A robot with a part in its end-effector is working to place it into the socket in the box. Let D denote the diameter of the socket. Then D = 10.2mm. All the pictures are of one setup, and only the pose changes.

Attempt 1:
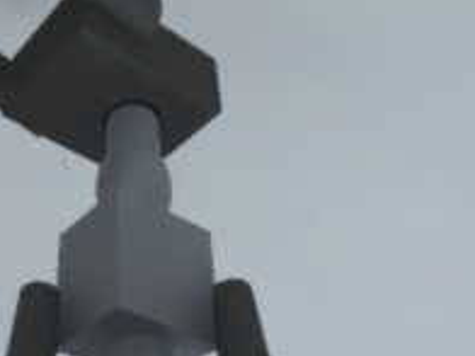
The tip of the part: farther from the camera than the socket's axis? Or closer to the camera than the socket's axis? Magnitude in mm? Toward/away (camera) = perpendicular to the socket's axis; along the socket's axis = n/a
0.0 mm
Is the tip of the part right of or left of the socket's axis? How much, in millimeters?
0.0 mm
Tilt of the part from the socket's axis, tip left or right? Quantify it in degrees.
0°
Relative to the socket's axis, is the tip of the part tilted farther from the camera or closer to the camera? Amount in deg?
0°
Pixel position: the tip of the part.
[132, 122]
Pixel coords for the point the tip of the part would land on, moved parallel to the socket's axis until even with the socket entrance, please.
[132, 121]

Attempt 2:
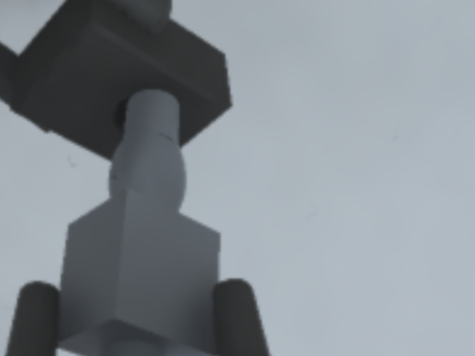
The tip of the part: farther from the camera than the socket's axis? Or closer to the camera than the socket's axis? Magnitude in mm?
closer, 3.5 mm
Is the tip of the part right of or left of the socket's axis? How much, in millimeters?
right, 2.2 mm
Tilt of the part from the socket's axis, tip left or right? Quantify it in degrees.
right, 5°
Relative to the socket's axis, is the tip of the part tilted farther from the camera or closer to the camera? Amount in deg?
closer, 7°
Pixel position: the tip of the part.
[153, 105]
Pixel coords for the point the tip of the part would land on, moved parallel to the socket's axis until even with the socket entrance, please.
[153, 102]

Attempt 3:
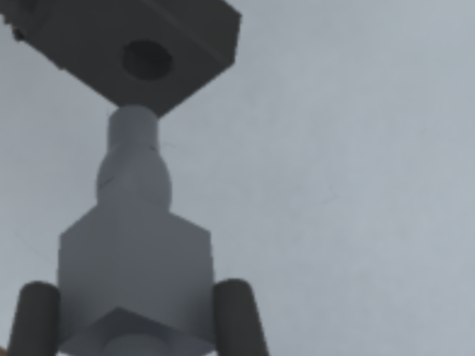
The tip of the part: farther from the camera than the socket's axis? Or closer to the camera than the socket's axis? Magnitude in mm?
farther, 4.7 mm
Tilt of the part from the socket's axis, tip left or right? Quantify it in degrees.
left, 11°
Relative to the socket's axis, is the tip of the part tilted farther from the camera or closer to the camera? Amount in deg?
farther, 3°
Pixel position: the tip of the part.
[132, 122]
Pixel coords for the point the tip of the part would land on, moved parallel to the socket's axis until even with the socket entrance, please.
[143, 80]

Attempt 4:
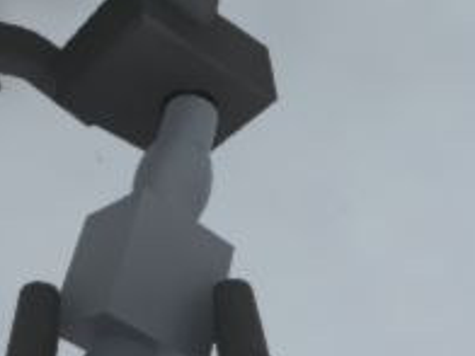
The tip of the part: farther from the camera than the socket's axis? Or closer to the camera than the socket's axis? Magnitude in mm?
closer, 2.0 mm
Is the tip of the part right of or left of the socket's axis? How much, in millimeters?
right, 0.9 mm
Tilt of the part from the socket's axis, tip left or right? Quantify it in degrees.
right, 16°
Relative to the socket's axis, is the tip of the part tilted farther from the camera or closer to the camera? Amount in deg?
closer, 4°
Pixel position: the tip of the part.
[192, 112]
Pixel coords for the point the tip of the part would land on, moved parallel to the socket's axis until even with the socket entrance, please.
[191, 101]

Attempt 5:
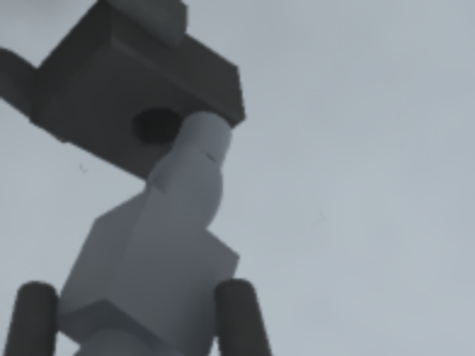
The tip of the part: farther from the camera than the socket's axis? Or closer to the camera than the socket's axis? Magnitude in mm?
closer, 2.0 mm
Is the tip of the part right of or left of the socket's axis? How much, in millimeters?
right, 9.3 mm
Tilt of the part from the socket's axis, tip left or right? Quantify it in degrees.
right, 19°
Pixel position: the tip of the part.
[207, 130]
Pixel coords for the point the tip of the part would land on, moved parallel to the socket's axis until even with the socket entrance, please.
[206, 117]

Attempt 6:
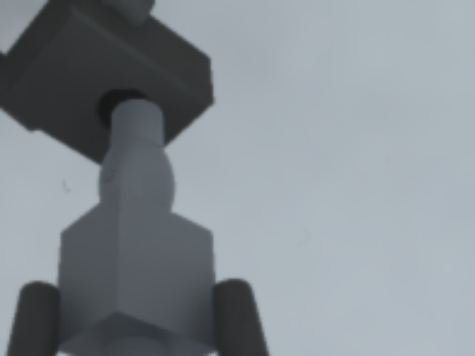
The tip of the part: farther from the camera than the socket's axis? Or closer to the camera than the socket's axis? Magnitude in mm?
farther, 0.3 mm
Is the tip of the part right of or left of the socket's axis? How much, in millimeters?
right, 2.5 mm
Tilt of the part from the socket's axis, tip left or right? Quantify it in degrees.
left, 1°
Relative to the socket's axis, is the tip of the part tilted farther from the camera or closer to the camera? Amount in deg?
closer, 8°
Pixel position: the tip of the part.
[137, 116]
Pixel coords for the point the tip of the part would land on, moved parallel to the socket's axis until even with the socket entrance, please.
[137, 113]

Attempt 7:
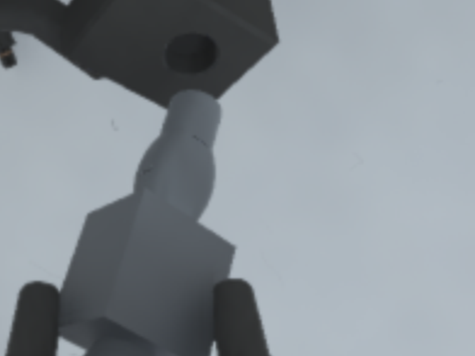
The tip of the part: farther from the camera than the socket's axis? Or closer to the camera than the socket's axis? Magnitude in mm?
farther, 0.1 mm
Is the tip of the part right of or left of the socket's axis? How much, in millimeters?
right, 0.1 mm
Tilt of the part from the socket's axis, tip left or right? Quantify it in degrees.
right, 17°
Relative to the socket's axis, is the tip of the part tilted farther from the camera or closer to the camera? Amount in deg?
closer, 7°
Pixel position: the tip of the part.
[196, 106]
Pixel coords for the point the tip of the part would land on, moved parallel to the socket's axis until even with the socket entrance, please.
[191, 56]

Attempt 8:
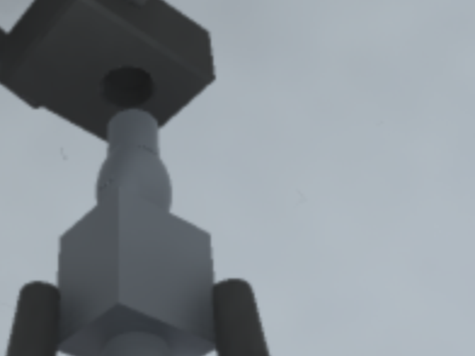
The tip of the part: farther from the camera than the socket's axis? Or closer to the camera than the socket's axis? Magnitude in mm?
farther, 3.7 mm
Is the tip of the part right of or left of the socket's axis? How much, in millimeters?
right, 0.9 mm
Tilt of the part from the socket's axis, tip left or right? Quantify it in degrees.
0°
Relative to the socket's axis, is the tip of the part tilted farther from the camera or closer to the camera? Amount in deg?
0°
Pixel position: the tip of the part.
[132, 127]
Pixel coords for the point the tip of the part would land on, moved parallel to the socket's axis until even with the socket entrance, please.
[132, 103]
